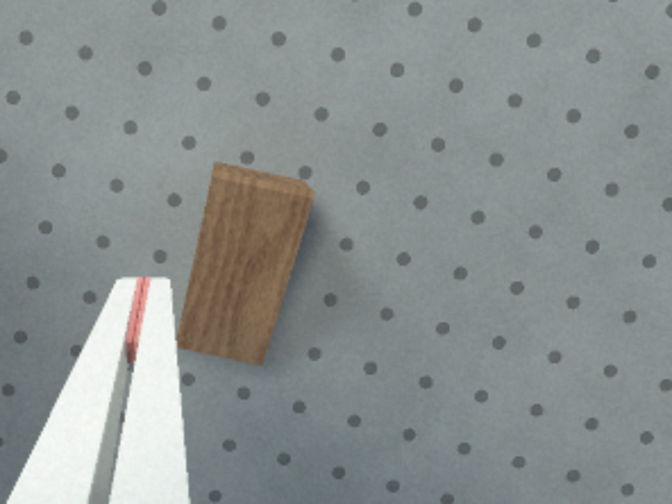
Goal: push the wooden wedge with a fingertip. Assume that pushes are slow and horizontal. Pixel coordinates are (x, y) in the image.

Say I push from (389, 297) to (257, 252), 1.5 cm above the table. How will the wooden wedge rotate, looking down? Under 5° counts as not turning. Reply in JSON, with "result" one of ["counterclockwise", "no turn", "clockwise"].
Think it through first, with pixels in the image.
In the image, it goes mostly left.
The center of mass is at (245, 245).
The push's line passes through the center of mass.
Pushing left, through the center of mass, slides it with almost no turn.
Answer: {"result": "no turn"}
